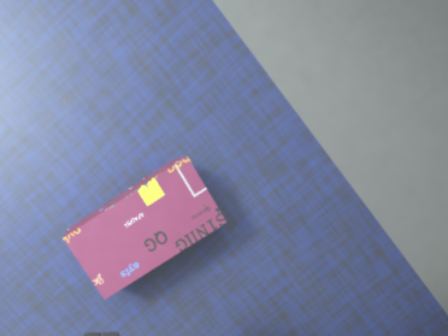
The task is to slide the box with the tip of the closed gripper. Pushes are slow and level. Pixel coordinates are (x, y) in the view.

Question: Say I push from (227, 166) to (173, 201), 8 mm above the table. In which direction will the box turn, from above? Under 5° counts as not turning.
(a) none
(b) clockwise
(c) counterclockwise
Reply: a

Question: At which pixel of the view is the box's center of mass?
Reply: (140, 226)

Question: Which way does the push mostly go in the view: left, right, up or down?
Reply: left
